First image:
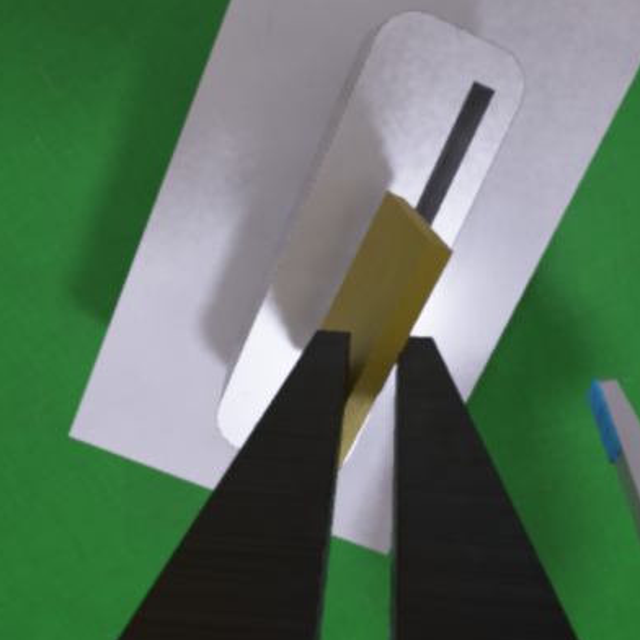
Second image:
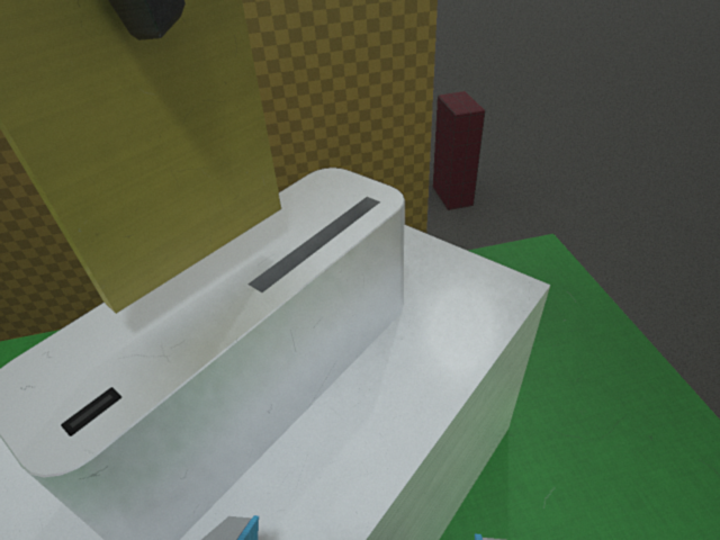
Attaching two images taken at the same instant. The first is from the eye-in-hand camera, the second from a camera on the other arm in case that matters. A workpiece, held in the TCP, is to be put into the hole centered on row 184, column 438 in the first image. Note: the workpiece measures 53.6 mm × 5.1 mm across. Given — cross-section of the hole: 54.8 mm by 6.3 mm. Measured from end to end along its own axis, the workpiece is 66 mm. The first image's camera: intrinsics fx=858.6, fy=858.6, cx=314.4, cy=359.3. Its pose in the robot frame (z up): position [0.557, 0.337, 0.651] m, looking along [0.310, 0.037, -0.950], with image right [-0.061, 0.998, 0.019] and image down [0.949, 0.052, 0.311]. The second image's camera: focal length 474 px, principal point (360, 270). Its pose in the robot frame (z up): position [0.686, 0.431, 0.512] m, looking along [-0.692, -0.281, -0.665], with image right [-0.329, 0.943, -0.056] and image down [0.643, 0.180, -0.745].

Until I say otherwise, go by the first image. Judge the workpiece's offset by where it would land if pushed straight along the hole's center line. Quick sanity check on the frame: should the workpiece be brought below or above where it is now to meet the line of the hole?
Above

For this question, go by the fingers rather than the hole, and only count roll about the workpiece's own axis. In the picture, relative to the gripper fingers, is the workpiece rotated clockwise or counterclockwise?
It's rotated clockwise.

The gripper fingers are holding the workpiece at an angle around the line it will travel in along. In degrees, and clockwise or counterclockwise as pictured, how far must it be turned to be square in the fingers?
23 degrees, counterclockwise

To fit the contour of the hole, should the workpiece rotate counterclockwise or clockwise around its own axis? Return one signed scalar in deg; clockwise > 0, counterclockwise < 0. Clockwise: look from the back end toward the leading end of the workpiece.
-2

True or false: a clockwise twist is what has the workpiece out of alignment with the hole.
True

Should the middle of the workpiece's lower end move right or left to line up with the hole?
right

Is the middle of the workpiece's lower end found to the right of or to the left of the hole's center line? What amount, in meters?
left, 0.024 m
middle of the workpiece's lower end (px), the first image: (350, 287)
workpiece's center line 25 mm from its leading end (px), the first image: (358, 313)
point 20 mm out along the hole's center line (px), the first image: (451, 194)
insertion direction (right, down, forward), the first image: [-0.02, -0.31, 0.95]
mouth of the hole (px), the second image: (320, 239)
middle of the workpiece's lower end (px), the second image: (202, 252)
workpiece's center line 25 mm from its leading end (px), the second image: (174, 172)
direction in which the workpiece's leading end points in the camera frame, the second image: [0.04, 0.73, 0.68]
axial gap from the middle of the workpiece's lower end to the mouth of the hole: 0.011 m
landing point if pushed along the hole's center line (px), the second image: (213, 282)
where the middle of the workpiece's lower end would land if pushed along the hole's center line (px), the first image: (347, 278)

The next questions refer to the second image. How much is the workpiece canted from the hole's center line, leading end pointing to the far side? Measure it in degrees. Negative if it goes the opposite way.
+1
